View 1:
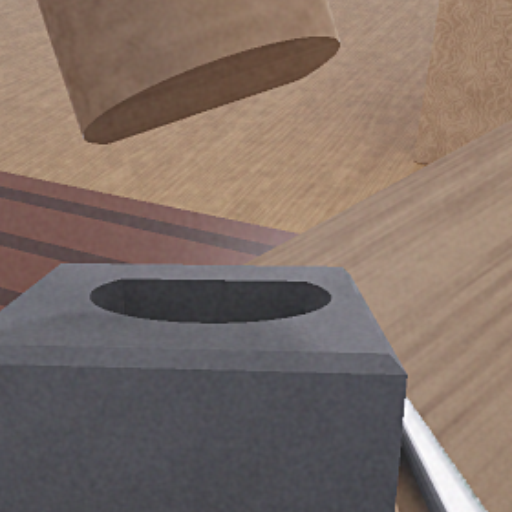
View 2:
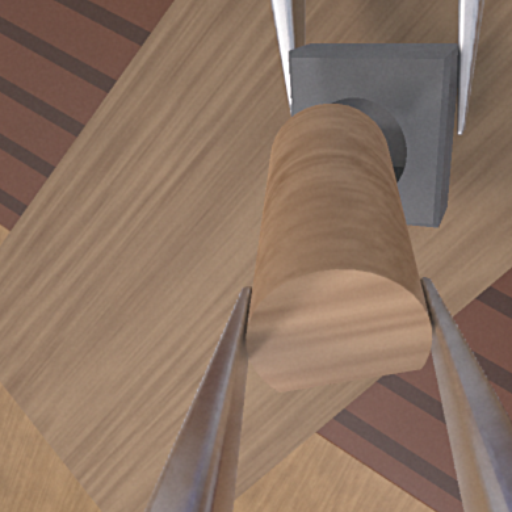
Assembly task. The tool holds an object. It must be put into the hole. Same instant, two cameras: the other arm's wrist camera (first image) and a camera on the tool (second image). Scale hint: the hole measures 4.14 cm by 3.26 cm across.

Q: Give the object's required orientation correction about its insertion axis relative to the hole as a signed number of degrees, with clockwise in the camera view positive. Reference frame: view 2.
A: 10°
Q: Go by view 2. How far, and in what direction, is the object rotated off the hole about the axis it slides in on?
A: 10 degrees counterclockwise
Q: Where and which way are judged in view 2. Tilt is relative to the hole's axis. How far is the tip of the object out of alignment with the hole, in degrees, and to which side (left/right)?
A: 19 degrees, left
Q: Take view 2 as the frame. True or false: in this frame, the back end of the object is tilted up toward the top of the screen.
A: False
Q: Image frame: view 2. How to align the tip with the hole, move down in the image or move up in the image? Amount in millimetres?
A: 5 mm down
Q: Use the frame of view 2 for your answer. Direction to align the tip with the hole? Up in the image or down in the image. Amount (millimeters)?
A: 5 mm down
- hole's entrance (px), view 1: (209,293)
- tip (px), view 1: (209,95)
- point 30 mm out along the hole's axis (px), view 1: (211,109)
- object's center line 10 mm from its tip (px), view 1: (189,31)
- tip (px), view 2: (329,162)
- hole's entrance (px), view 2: (355,152)
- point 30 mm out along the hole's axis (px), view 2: (331,174)
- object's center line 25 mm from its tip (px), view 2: (331,197)
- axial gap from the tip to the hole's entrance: 32 mm
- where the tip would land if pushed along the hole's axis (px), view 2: (355,139)
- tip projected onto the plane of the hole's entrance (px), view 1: (207,300)
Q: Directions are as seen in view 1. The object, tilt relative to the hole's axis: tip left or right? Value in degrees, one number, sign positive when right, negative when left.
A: +18
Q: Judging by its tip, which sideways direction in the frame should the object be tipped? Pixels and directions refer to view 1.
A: Left
